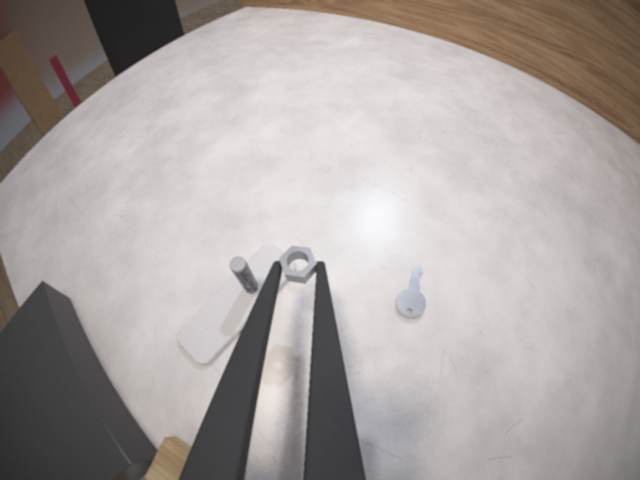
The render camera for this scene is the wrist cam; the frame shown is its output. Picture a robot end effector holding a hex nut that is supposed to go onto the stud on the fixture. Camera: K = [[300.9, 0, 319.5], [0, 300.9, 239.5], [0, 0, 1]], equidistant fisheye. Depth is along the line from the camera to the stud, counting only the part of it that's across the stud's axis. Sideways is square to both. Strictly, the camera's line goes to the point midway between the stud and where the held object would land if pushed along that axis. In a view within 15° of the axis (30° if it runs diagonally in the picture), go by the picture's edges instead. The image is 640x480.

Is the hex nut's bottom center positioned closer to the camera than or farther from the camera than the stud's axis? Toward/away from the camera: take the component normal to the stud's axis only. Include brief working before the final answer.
Bottom at (299,268), stud at (237,263)
Gap along the axis ≈ 6.3 mm
Pushed straight on, it lands at (300,273)
Its miss has a component of 33.5 px closer to the camera
Scale that way ≈ 1.65 px/mm
Offset = 33.5 / 1.65 = 20.3 mm
Answer: closer

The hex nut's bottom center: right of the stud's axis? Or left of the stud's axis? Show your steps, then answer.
Bottom at (299,268), stud at (237,263)
Gap along the axis ≈ 6.3 mm
Pushed straight on, it lands at (300,273)
Its miss has a component of 54.4 px right
Scale that way ≈ 1.86 px/mm
Offset = 54.4 / 1.86 = 29.2 mm
Answer: right
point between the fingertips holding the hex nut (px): (299,265)
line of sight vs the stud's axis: 32°
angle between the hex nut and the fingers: 63°
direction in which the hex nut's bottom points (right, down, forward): [0.03, 0.52, 0.85]
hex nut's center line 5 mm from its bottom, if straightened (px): (298,264)
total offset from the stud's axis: 35.6 mm
